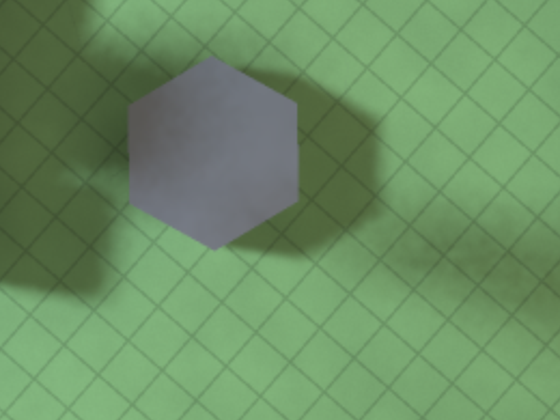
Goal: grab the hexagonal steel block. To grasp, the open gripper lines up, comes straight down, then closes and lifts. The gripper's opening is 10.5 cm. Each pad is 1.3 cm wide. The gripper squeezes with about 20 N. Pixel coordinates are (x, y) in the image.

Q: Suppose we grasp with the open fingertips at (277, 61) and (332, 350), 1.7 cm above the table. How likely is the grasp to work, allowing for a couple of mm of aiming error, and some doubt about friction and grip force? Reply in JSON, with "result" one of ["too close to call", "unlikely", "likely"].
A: {"result": "unlikely"}
